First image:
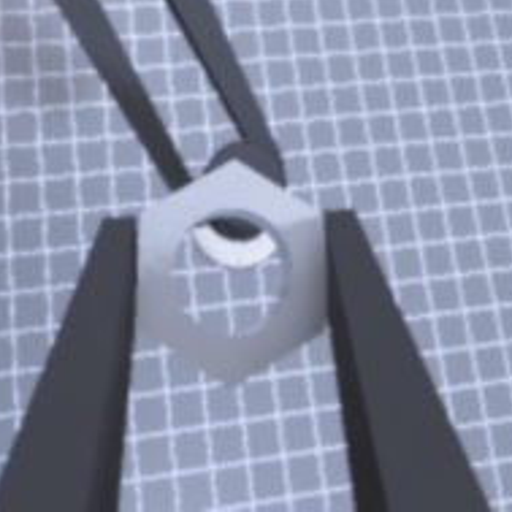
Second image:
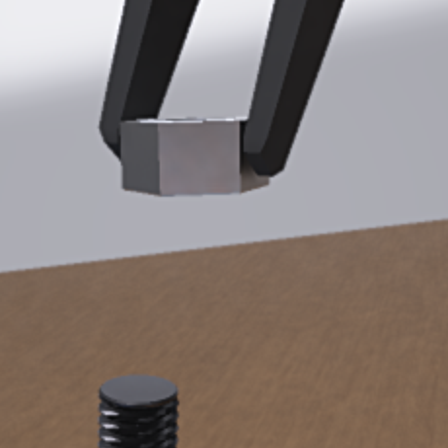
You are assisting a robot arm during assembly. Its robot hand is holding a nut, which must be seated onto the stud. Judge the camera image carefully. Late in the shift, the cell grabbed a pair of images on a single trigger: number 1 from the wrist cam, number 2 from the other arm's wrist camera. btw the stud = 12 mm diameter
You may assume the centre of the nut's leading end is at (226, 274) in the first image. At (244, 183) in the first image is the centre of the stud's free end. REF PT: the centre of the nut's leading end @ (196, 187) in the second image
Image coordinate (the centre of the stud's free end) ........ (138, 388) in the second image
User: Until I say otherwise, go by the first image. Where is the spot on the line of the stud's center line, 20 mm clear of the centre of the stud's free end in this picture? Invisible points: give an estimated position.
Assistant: (247, 167)
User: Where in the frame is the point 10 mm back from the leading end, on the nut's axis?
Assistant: (232, 270)
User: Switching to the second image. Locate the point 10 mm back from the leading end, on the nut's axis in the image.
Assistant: (194, 120)
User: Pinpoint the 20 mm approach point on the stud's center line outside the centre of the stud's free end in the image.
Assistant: (140, 252)
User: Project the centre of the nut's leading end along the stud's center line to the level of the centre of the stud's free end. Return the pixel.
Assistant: (191, 365)
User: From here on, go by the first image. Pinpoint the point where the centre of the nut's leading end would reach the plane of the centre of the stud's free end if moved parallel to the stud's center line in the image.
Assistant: (225, 279)
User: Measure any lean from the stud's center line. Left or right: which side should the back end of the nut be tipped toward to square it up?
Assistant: Left
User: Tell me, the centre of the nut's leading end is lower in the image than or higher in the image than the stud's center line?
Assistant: lower
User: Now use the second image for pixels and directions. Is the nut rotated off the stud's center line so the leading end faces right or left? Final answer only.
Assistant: right
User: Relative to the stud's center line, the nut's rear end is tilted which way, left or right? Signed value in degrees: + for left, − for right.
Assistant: 3
